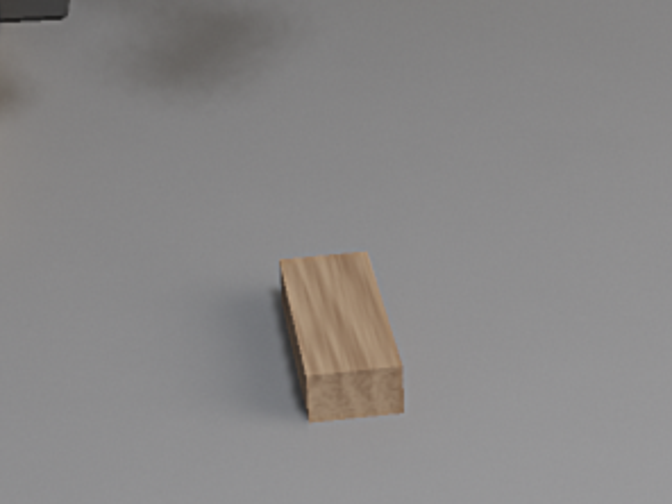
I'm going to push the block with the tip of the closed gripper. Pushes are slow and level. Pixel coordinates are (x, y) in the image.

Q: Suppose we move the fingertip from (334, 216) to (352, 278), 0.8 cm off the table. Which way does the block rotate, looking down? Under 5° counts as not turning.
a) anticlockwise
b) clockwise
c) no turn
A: c
